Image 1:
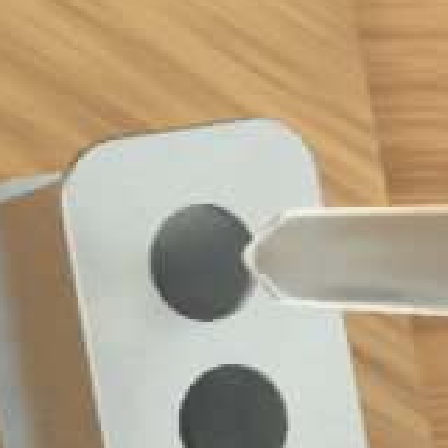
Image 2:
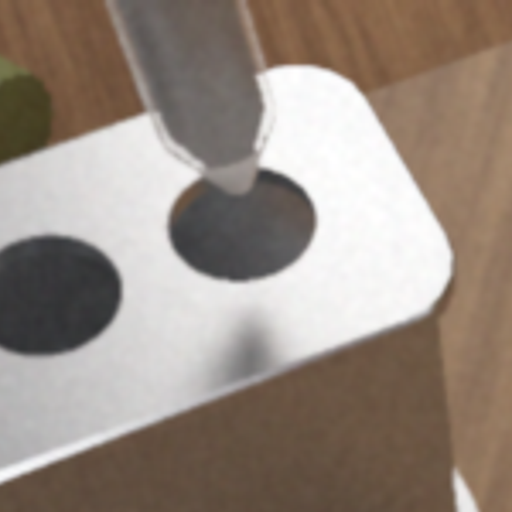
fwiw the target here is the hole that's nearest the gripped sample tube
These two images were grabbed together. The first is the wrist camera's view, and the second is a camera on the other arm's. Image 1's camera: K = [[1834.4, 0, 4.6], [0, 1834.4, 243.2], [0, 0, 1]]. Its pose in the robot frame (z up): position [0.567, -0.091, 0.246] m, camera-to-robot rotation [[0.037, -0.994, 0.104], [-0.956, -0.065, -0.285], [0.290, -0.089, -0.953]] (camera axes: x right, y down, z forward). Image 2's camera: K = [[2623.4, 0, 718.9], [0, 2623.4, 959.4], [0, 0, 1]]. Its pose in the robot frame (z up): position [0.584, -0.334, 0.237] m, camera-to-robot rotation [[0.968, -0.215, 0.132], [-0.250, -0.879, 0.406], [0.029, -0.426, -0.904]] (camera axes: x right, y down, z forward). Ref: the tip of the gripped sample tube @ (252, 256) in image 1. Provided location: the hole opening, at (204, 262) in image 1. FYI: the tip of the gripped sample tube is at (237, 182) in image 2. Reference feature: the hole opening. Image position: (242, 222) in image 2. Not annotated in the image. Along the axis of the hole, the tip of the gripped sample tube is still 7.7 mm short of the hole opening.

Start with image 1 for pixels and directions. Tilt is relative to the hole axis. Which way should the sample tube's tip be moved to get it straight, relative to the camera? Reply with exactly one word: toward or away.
away
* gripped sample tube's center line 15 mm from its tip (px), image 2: (199, 70)
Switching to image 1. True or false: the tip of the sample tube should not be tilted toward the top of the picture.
True
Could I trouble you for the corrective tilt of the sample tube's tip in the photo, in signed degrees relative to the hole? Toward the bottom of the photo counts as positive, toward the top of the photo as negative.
+6.2°
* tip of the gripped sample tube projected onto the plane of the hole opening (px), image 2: (249, 242)
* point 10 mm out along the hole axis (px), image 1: (241, 255)
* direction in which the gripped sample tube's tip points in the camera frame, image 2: [0.03, 0.31, 0.95]
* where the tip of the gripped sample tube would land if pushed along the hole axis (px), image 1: (224, 262)
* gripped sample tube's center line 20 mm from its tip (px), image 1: (354, 258)
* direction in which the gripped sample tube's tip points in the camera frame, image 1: [-0.38, 0.00, 0.92]
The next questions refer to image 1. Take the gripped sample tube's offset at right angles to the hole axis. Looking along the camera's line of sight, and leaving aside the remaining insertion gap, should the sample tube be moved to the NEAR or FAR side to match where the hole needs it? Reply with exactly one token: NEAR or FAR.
NEAR
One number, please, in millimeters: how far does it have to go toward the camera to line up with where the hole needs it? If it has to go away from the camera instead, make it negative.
+2.3 mm
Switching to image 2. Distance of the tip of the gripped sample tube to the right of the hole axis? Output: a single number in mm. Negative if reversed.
0.3
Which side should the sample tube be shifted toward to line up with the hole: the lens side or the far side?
the far side
